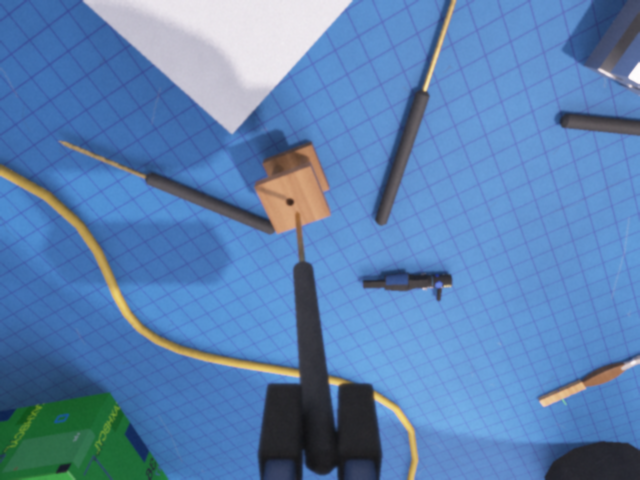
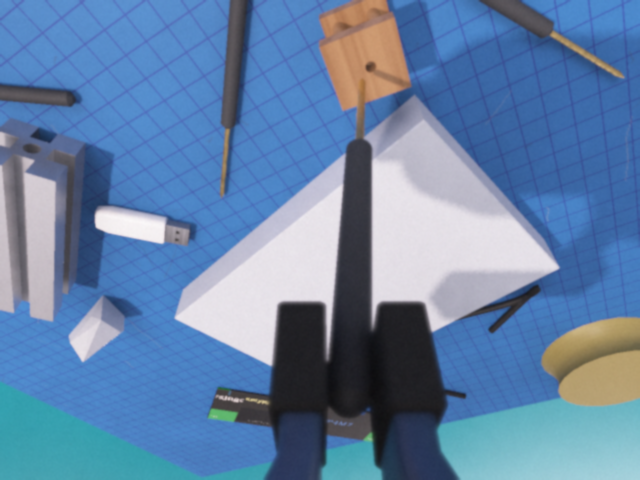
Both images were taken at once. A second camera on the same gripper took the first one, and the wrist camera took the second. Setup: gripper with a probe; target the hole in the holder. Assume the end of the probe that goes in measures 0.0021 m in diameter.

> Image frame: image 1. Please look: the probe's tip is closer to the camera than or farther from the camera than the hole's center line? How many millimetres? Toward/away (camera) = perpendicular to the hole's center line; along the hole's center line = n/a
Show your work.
Image 1: tip at (297, 211), hole at (289, 202)
Image 2: tip at (362, 78), hole at (370, 66)
Let g be the gap along the axis, d the offset away from image 1's camera, and s the offset to the right in image 1
s ≈ 3.3 mm
In image 1 it looks 3.1 mm out along the axis: 0.41 g + 0.91 d - 0.02 s = 3.1
In image 2 it looks 2.5 mm out along the axis: 0.37 g - 0.84 d - 0.39 s = 2.5
Solving: g = 9.0 mm, d = -0.6 mm
So: closer, 0.6 mm
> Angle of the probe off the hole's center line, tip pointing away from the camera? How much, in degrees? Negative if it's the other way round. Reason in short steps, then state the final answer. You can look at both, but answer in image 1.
If it were straight, the probe would be seen about 26° from end-on
It's seen about 25° from end-on
Its tail end leans 26 - 25 = 1° closer to the camera, so its tip points farther from the camera
So: 1
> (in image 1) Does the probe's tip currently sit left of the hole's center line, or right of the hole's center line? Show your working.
Tip at (297, 211), hole at (289, 202)
Gap along the axis ≈ 8.9 mm
Pushed straight in, it lands at (298, 201)
Its miss has a component of 8.3 px right
Scale that way ≈ 2.53 px/mm
Offset = 8.3 / 2.53 = 3.3 mm
So: right
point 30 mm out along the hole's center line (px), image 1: (284, 238)
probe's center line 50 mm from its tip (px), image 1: (305, 288)
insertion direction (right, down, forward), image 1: [0.00, -0.49, 0.87]
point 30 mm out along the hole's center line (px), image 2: (380, 111)
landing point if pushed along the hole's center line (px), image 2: (360, 67)
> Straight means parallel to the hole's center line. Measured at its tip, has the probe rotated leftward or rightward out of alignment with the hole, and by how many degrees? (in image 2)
Rightward, 5°
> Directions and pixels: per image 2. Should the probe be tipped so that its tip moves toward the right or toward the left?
Its tip should move toward the left.
